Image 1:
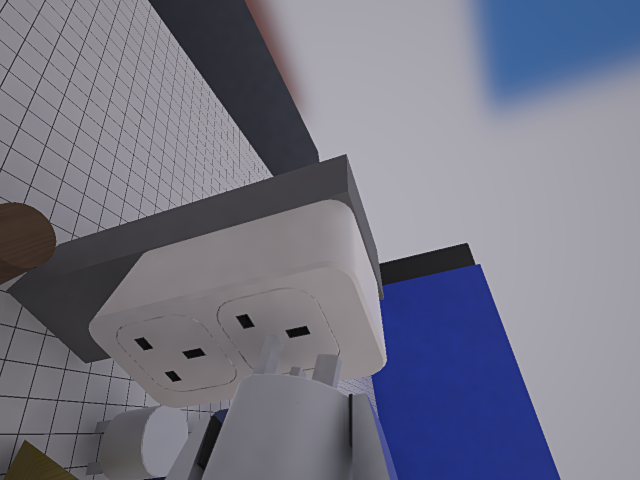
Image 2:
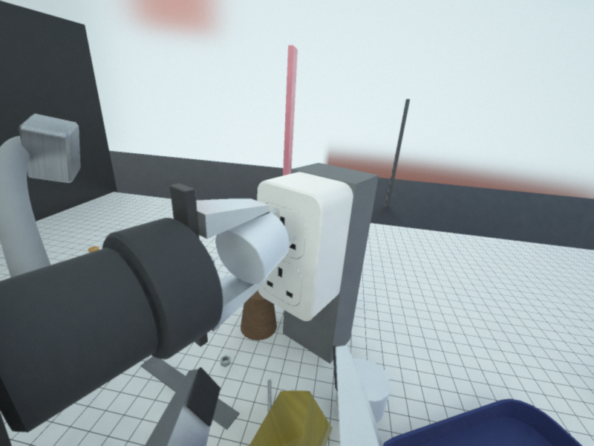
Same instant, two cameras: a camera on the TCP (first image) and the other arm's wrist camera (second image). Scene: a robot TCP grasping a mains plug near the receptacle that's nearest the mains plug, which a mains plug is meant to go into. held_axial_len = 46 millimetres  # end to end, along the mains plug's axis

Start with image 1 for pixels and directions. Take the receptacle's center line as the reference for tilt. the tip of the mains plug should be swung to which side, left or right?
left
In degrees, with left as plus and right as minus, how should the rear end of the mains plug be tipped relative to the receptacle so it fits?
-9°
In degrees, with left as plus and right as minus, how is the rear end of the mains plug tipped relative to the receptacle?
+9°
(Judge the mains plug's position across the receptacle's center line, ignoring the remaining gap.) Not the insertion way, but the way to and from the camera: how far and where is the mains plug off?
1.7 mm too close to the camera
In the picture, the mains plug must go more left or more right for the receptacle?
More left
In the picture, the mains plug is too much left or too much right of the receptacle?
Too much right
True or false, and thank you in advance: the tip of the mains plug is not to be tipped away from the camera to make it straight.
False
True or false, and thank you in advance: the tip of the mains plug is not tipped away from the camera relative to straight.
True
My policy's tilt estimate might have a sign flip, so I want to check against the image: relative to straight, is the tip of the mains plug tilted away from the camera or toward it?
The tip is tilted toward the camera.
